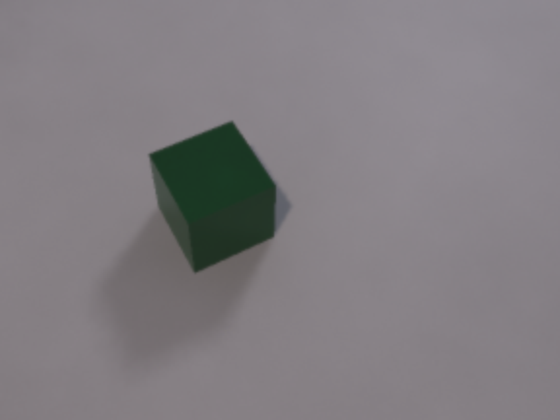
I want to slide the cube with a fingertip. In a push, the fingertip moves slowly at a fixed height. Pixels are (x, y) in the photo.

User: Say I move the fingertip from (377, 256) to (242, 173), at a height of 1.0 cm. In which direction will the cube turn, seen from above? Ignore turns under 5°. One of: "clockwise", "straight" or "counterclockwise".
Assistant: counterclockwise
